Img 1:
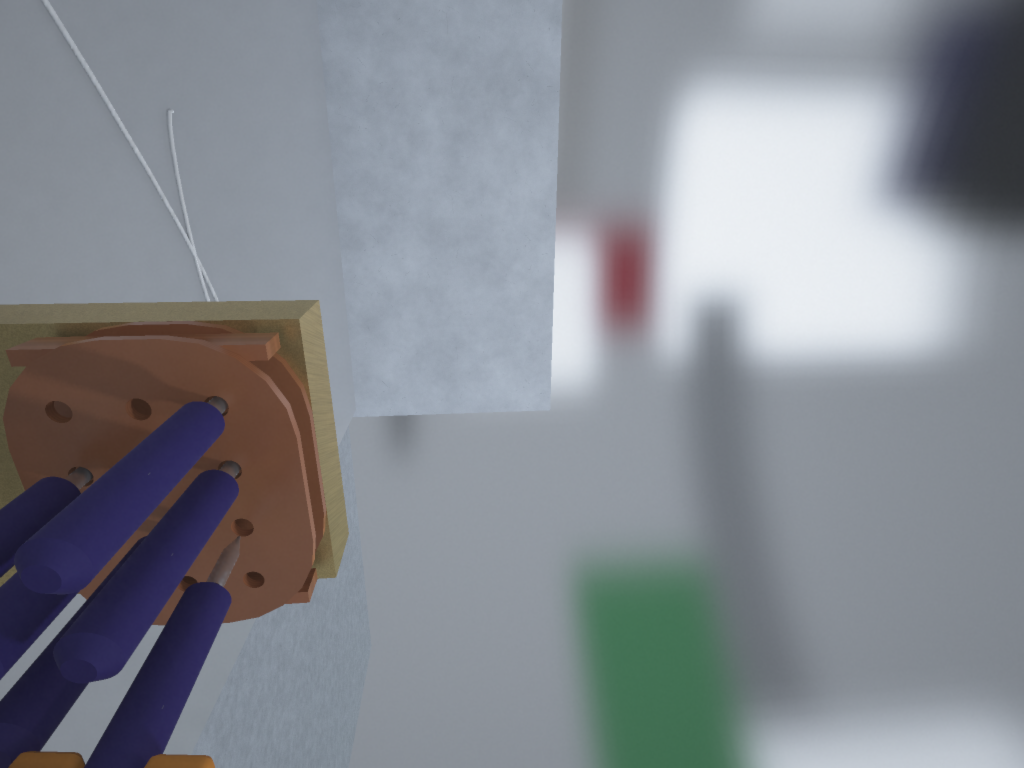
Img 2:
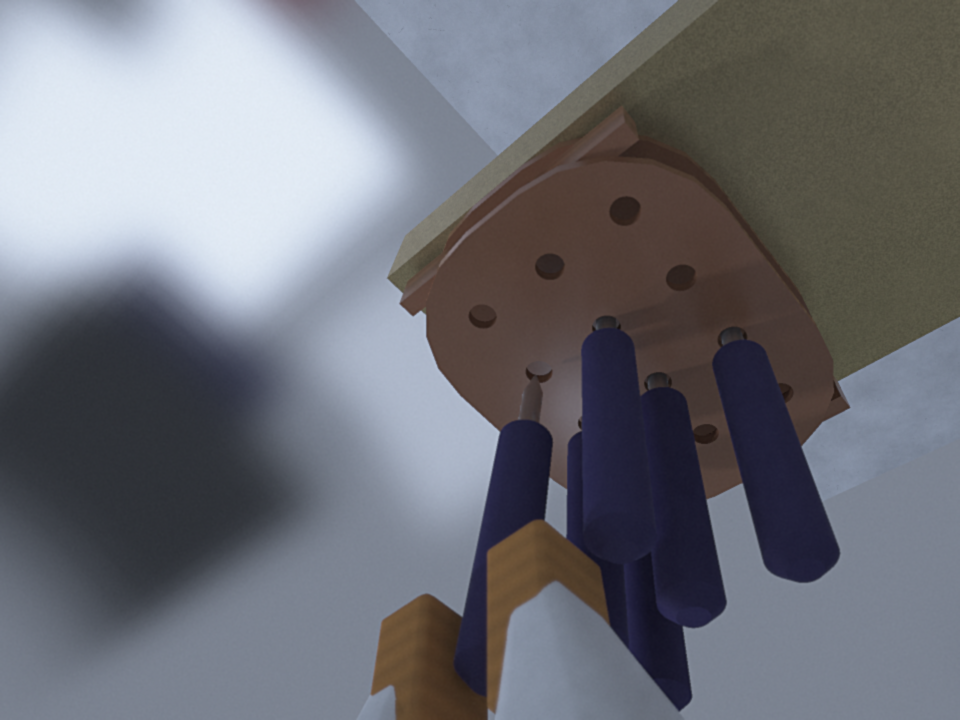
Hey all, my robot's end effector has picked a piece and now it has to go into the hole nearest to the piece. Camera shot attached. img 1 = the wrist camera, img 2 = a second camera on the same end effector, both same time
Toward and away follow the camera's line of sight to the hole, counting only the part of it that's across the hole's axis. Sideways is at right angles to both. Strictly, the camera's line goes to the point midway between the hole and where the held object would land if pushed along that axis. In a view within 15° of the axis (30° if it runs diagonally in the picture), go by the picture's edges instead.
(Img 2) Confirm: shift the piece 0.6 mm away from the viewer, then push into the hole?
Not yet. Swing the piece's back end 3° to the right, pivoting on its leading end. Then make that move, and guide it straight in.
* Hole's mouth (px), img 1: [242, 527]
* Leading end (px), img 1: [239, 536]
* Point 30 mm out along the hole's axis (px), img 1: [163, 659]
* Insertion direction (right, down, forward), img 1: [-0.10, -0.37, 0.93]
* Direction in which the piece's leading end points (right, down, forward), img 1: [-0.12, -0.40, 0.91]
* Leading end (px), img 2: [535, 376]
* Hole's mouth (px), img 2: [539, 372]
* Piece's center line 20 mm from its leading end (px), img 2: [522, 463]
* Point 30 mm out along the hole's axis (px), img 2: [529, 514]
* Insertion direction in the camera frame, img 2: [0.10, -0.58, 0.81]
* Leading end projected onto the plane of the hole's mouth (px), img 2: [536, 369]
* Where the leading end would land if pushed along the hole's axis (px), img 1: [242, 530]
